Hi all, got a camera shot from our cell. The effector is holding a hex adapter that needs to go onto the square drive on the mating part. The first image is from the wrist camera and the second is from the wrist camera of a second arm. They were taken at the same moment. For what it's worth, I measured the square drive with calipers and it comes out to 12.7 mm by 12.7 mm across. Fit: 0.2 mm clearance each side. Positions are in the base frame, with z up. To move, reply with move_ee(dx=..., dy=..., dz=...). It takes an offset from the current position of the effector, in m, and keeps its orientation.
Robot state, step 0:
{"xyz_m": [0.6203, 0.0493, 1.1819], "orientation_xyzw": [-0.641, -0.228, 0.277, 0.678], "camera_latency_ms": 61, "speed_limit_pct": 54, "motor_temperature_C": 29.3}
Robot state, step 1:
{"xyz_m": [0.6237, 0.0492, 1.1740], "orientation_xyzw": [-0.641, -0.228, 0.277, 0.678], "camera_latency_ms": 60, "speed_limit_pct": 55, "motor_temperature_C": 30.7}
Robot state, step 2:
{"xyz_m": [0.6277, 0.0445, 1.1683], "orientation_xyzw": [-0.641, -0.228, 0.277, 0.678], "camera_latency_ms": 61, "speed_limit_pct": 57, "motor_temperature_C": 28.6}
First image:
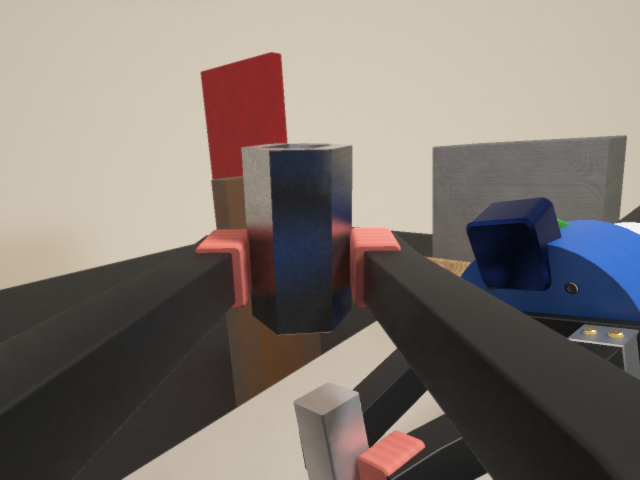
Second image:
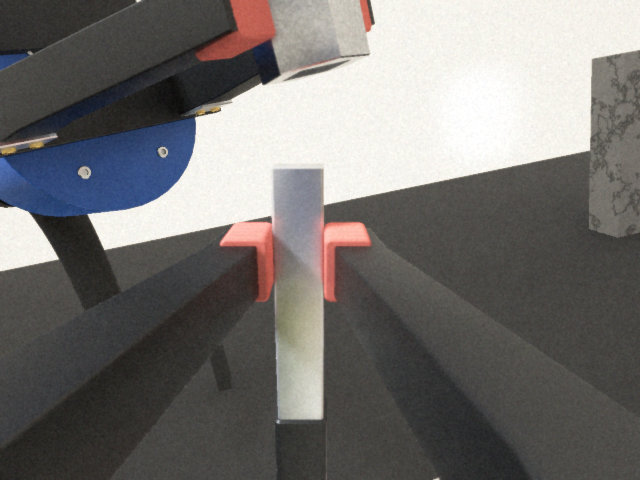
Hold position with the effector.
move_ee(dx=0.0000, dy=0.0000, dz=0.0000)
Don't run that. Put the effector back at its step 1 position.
move_ee(dx=-0.0040, dy=0.0047, dz=0.0057)
